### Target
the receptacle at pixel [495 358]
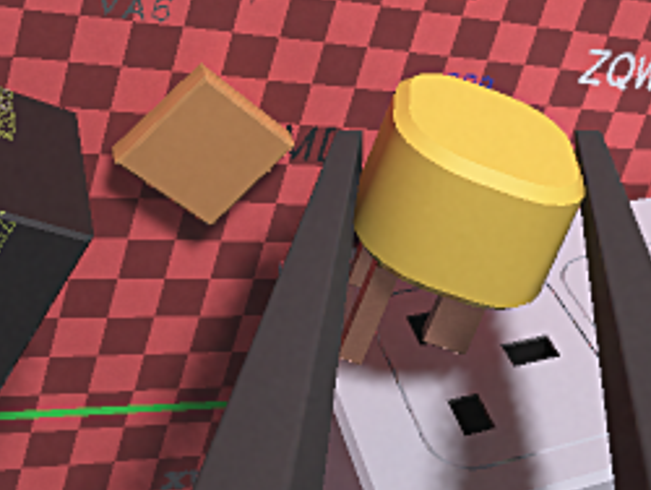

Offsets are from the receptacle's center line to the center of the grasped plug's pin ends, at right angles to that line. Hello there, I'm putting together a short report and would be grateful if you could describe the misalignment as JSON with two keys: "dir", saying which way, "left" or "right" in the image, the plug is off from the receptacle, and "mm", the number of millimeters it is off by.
{"dir": "left", "mm": 17.1}
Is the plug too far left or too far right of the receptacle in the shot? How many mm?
Left, 17.1 mm
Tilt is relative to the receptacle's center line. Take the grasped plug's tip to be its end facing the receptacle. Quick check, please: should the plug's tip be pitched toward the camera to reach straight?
No
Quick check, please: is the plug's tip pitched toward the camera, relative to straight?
Yes
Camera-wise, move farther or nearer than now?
Farther
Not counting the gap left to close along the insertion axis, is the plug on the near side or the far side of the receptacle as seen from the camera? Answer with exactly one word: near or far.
near
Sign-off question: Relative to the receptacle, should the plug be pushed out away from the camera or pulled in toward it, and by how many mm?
Out away from the camera, 7.4 mm
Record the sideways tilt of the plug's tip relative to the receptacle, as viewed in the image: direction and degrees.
Left, 15.2°
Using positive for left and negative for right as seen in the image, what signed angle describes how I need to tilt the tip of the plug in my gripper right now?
-15.2°
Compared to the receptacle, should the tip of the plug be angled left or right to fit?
Right.
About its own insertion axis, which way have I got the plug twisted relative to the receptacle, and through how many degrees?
Clockwise, through 22.6 degrees.
